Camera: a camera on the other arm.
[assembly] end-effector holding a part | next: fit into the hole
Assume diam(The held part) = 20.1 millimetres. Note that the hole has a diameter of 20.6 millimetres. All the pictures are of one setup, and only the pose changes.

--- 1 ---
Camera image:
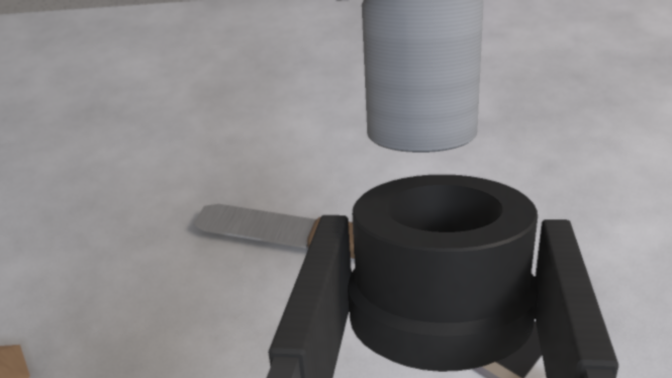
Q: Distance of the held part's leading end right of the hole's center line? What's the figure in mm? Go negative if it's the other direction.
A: -4.2

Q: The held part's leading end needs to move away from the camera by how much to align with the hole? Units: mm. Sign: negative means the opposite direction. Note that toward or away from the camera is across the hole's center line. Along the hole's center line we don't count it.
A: -10.6

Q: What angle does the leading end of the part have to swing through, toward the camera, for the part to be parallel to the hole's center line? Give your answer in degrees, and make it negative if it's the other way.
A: 1

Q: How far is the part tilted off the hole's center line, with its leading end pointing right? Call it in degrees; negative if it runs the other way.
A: 0

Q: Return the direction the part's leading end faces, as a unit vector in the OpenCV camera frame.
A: [0.03, 0.85, 0.53]

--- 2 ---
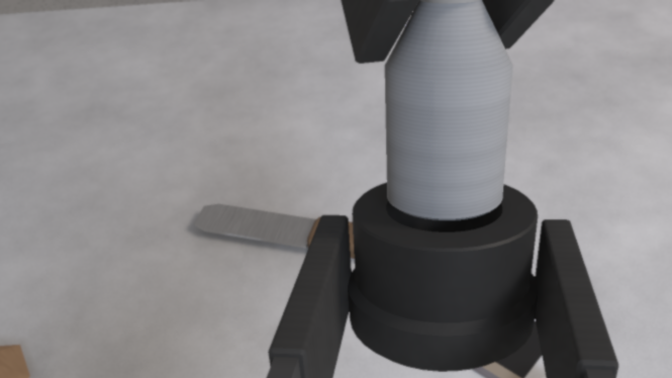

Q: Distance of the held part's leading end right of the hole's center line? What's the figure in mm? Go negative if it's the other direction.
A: 0.0

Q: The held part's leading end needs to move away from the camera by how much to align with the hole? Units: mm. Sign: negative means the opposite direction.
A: 0.0

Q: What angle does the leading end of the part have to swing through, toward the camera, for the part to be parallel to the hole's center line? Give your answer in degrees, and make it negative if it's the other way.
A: 0

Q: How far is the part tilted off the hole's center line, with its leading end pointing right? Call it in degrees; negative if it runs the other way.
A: 0

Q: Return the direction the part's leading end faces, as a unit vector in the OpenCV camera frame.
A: [0.02, 0.85, 0.52]

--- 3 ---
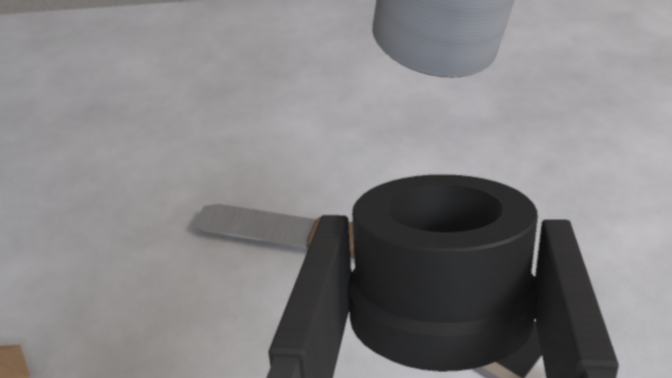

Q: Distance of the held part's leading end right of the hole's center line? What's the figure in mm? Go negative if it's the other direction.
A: -2.3

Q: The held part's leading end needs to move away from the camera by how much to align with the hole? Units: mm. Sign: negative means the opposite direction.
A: -2.5

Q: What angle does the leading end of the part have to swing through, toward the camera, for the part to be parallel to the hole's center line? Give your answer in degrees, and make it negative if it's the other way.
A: 21

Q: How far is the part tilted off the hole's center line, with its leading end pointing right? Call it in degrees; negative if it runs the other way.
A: -12

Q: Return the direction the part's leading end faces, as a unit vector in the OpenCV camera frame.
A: [-0.16, 0.60, 0.79]

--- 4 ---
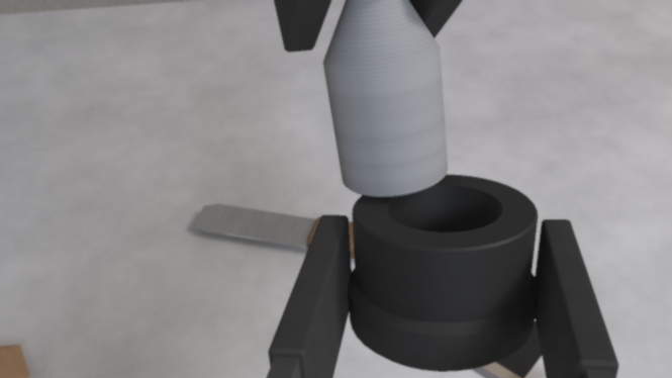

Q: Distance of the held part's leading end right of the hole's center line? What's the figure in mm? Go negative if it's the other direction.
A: -9.0

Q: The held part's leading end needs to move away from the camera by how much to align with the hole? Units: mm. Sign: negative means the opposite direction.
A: -10.7

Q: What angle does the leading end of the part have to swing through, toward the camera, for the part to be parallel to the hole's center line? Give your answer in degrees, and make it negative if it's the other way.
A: 2

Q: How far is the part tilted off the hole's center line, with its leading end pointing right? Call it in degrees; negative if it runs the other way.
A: 5

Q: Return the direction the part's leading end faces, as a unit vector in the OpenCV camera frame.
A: [0.11, 0.83, 0.54]

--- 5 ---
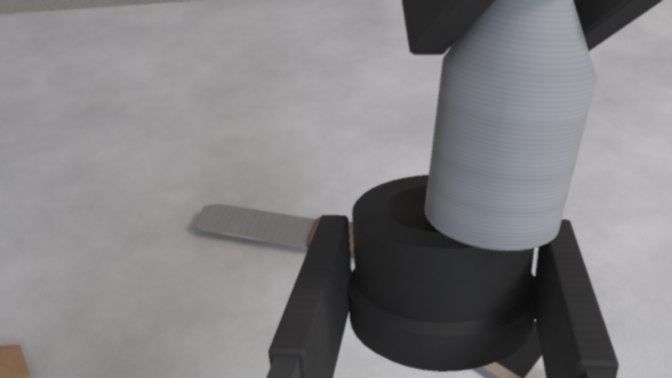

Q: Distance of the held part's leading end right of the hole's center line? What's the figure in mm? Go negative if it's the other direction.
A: 7.6

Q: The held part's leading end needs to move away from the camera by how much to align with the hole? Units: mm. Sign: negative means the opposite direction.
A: 15.9

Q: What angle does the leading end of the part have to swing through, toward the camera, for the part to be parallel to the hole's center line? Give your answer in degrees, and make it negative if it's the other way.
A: 1

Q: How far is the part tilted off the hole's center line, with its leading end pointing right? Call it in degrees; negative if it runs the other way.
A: -6

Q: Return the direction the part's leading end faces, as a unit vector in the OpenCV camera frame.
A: [-0.08, 0.84, 0.54]

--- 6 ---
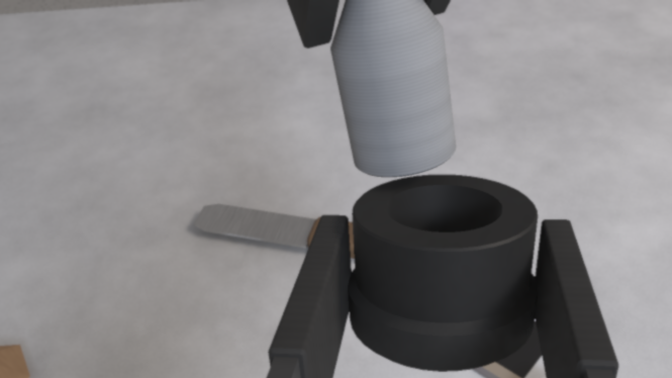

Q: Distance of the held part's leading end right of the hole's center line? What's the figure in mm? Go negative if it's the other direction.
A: -7.3

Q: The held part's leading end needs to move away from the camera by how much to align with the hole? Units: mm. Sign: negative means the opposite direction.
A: -15.9

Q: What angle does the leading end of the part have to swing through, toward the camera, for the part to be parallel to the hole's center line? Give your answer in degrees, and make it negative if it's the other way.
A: 4

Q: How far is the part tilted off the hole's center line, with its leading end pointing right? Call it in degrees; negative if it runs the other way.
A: 8

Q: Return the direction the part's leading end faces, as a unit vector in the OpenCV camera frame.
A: [0.16, 0.81, 0.56]
